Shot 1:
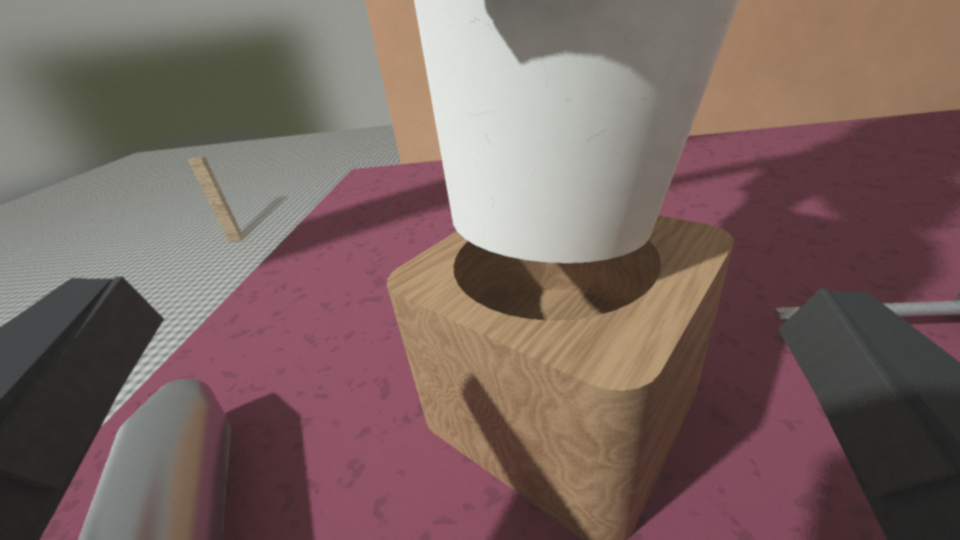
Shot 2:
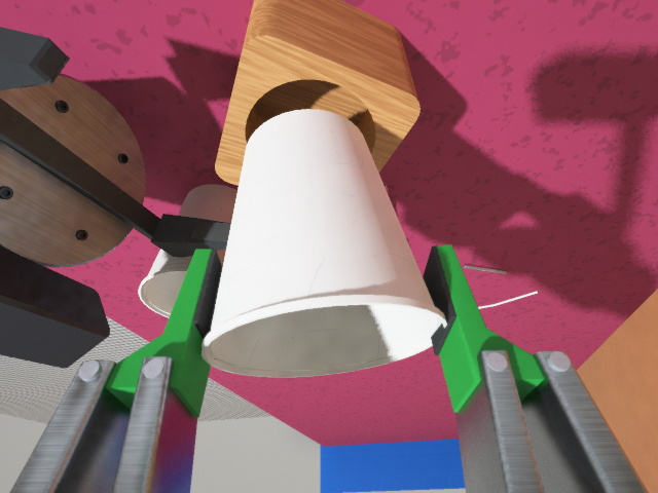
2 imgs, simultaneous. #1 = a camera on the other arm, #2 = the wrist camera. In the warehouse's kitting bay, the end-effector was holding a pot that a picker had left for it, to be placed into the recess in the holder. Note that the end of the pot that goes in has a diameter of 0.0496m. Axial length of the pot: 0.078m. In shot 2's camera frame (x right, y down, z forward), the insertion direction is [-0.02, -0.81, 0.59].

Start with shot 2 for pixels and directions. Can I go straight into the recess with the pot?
Not yet. Tilt the pot's back end 5° left and 5° towards the camera, pivoting on its leading end. Then slide it straight in.
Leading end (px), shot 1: [549, 218]
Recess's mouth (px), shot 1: [552, 256]
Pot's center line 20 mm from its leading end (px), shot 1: [555, 138]
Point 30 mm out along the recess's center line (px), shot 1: [549, 147]
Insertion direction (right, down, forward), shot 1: [0.11, 0.84, 0.53]
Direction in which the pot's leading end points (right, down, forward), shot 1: [0.00, 0.88, 0.48]
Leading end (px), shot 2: [306, 159]
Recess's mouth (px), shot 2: [310, 140]
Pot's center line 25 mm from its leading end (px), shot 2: [312, 208]
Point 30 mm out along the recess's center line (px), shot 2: [310, 191]
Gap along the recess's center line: 12.3 mm
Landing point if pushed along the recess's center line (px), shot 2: [307, 140]
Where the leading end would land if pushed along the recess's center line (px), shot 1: [550, 258]

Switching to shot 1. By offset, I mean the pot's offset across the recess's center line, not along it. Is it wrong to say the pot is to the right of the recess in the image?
Yes

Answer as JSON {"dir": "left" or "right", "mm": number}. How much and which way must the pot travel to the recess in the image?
{"dir": "right", "mm": 0.6}
